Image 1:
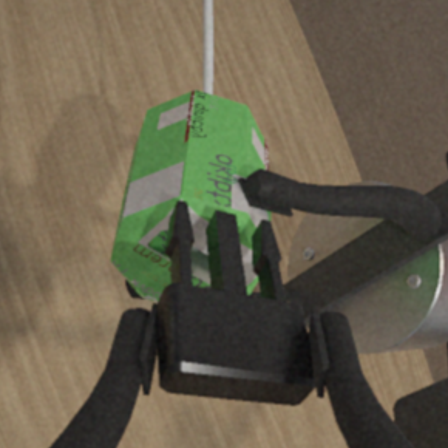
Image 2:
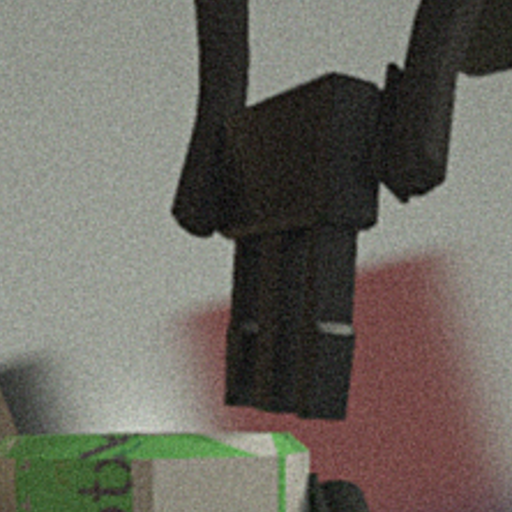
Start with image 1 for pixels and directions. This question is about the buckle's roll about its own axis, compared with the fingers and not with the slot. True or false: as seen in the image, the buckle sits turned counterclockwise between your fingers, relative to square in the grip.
False
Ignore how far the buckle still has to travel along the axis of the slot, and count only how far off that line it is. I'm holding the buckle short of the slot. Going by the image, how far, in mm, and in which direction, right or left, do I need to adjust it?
5.0 mm, left
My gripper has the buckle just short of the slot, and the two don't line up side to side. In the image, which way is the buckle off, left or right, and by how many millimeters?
Right, 5.0 mm
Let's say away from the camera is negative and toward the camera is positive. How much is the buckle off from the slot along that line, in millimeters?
+16.0 mm
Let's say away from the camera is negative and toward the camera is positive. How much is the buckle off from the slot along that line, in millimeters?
+16.0 mm
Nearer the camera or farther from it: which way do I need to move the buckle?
Farther from it.
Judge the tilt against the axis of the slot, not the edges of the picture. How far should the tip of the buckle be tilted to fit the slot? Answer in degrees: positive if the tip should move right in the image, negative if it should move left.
+6°
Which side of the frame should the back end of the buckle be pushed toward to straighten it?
Left
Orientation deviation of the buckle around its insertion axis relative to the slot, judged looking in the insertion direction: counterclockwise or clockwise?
counterclockwise
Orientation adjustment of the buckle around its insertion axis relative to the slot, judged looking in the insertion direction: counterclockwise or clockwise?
clockwise
